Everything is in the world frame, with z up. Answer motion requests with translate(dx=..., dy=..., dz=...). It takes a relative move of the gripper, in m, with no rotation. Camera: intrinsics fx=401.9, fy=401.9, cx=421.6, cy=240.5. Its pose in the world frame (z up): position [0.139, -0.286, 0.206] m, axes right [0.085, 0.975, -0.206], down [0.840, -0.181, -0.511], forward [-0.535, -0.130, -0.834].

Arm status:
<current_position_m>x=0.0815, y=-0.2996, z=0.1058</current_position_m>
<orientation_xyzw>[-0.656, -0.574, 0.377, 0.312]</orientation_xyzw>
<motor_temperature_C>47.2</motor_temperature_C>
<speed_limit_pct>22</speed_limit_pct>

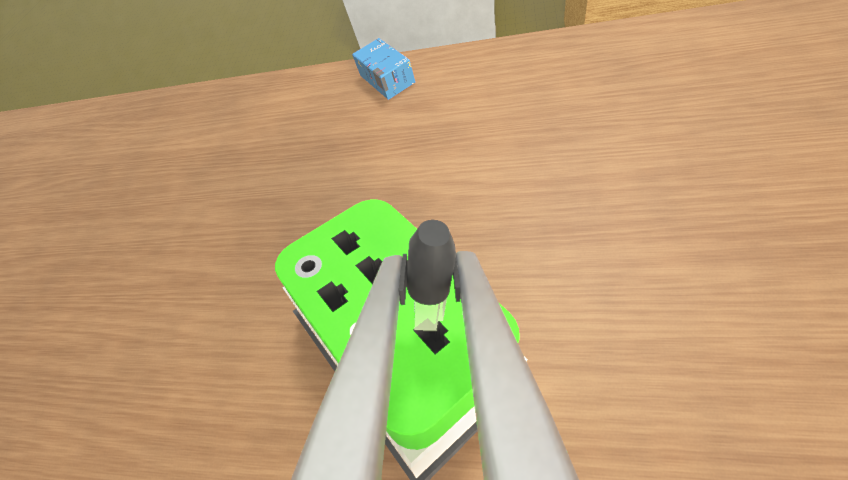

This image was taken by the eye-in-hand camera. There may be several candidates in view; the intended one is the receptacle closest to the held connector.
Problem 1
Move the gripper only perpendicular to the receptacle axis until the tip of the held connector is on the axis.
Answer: translate(dx=0.0012, dy=0.0012, dz=0.0000)

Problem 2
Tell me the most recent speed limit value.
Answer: 22%

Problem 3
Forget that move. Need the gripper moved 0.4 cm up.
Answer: translate(dx=0.0000, dy=0.0000, dz=0.0040)
